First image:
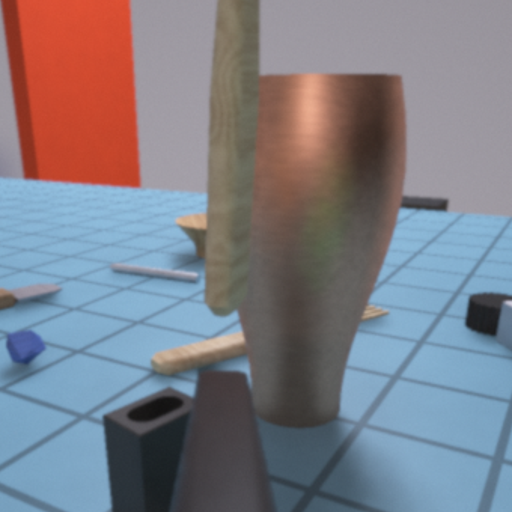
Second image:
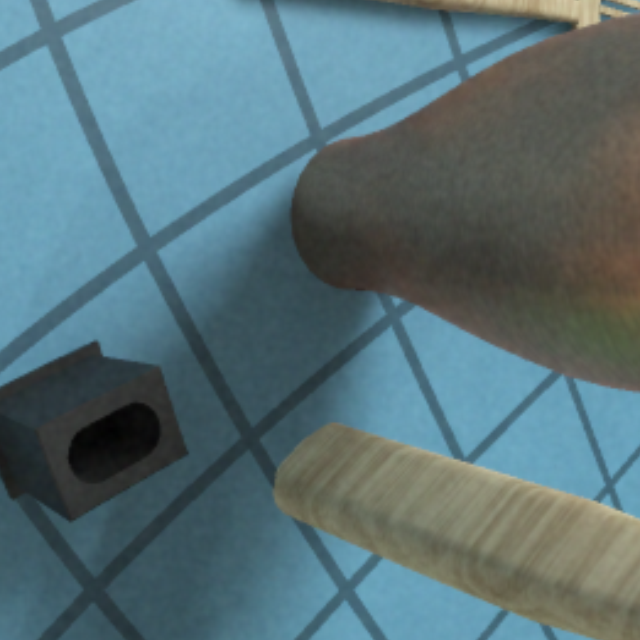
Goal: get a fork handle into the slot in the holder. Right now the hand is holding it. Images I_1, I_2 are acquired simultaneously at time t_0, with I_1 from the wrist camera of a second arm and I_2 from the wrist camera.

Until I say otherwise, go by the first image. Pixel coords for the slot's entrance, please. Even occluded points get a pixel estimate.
(155, 408)
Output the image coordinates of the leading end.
(225, 310)
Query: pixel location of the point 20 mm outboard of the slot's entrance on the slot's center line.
(152, 343)
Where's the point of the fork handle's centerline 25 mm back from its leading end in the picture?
(229, 221)
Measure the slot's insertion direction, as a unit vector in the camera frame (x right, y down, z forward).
[0.01, 0.92, 0.39]
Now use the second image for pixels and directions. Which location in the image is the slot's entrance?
(115, 442)
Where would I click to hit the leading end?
(299, 463)
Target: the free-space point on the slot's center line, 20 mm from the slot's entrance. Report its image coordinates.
(161, 460)
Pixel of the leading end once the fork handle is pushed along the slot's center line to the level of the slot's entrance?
(222, 441)
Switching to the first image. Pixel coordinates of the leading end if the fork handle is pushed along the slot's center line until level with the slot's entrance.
(225, 395)
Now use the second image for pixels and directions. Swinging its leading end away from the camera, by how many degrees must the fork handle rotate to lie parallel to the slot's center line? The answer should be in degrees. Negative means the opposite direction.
2
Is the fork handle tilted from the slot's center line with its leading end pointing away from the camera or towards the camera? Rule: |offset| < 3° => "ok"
ok
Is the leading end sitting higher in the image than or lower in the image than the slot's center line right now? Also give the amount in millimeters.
6 mm higher
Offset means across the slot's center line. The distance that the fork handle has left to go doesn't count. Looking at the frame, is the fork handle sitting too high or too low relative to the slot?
Too high
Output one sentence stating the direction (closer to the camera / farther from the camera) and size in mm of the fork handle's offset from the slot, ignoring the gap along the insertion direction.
The fork handle is 21 mm farther from the camera.
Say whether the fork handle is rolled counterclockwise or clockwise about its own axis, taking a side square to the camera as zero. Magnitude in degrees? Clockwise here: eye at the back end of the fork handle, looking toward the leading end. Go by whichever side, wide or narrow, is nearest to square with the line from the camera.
28° clockwise
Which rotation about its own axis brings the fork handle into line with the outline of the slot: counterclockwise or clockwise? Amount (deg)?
19° clockwise
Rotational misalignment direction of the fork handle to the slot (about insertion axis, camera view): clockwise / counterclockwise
counterclockwise
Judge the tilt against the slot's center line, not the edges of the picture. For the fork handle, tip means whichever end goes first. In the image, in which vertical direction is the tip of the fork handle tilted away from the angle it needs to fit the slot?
Up
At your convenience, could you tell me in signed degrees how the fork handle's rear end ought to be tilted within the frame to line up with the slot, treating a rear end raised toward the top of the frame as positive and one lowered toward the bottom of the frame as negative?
+3°
